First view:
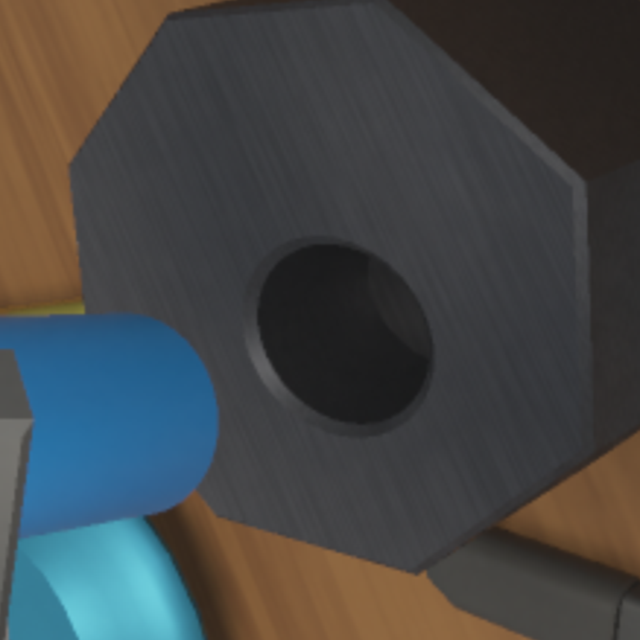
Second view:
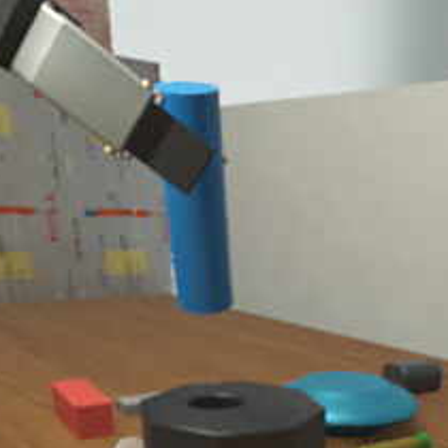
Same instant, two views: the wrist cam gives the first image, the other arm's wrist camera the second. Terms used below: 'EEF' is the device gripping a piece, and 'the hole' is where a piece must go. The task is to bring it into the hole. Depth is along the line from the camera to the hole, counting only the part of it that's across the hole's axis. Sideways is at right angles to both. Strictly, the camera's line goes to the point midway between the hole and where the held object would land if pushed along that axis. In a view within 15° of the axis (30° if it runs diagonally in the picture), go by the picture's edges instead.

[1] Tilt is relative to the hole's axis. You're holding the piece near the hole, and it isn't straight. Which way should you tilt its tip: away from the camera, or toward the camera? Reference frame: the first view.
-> toward
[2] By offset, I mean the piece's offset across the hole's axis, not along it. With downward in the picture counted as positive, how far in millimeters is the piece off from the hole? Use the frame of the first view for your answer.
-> -2.0 mm
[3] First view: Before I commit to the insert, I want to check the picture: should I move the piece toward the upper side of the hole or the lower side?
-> Move it toward the lower side in the picture.
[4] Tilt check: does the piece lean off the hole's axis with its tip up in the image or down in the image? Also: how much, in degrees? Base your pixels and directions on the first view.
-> down, 10.4°
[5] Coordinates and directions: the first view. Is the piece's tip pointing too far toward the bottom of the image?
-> Yes
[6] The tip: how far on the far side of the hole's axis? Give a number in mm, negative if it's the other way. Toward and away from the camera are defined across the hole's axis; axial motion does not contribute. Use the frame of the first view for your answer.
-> -5.6
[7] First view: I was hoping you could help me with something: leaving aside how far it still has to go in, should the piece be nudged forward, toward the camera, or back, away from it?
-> back
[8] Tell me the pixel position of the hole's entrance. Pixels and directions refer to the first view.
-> (332, 337)
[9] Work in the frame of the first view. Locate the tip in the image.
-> (127, 413)
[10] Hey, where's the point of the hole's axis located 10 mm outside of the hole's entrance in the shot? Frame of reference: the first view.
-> (291, 356)
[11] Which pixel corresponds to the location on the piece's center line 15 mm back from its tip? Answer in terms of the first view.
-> (53, 421)
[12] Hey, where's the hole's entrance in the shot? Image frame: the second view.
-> (215, 400)
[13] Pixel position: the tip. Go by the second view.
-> (205, 302)
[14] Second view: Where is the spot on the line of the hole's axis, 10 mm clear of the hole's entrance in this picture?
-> (214, 381)
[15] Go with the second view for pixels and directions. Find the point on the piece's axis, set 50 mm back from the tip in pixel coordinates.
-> (194, 191)
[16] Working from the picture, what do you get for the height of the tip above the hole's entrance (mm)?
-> 49.6 mm
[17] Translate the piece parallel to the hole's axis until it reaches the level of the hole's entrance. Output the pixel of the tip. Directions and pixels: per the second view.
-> (209, 403)
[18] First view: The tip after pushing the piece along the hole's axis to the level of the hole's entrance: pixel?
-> (354, 312)
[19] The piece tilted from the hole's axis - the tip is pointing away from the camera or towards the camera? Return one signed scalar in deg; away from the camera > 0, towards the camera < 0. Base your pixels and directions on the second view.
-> 16.1
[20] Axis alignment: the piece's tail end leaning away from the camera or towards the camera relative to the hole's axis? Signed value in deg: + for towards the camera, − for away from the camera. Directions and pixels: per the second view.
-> 16.1
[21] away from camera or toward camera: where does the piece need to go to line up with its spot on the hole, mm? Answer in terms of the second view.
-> away from camera, 5.1 mm
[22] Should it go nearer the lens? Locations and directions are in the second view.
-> No
